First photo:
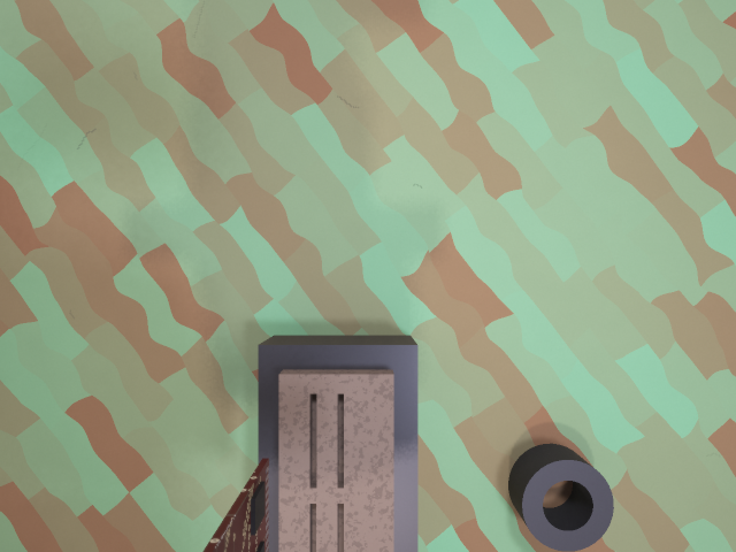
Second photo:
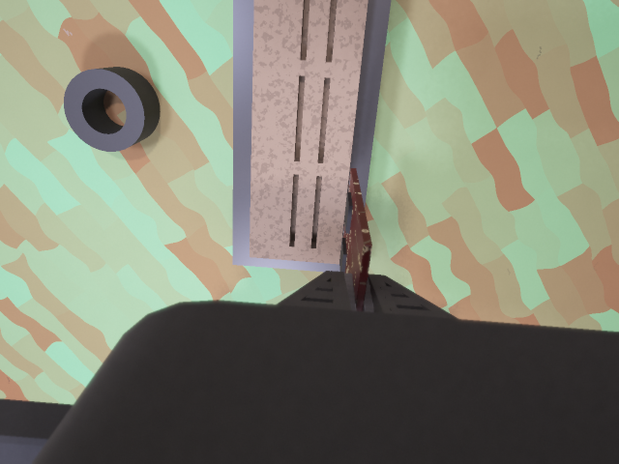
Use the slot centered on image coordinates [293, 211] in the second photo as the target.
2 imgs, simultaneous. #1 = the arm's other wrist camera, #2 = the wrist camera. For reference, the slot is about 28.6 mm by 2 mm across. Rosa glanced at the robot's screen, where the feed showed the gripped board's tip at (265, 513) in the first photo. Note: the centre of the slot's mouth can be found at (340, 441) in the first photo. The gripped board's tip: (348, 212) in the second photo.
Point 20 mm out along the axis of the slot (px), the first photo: (336, 464)
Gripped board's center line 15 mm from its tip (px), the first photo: (252, 541)
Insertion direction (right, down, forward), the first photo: [0.00, 0.01, 1.00]
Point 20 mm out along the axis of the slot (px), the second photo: (289, 233)
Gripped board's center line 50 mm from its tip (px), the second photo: (359, 304)
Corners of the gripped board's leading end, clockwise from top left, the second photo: (350, 167), (356, 168), (346, 253), (341, 252)
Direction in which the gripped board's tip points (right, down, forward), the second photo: [0.04, -0.42, 0.91]
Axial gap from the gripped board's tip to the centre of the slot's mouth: 25 mm
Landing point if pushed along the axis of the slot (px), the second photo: (345, 187)
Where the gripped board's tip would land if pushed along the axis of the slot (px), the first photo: (281, 476)
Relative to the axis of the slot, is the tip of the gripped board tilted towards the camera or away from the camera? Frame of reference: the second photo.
Towards
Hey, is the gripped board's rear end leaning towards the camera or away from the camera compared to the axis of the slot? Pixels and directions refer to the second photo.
Away
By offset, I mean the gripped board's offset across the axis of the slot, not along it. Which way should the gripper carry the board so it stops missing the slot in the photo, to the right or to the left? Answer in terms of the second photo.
It should carry it to the left.
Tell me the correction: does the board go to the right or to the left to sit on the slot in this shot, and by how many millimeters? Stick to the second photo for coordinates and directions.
To the left, 18 millimeters
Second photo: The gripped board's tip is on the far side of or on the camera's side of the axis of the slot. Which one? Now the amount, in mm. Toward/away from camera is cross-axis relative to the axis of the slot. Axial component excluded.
Camera's side, 10 mm
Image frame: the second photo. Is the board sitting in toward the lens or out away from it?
in
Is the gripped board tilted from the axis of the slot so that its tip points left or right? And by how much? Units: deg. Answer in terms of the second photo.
0°
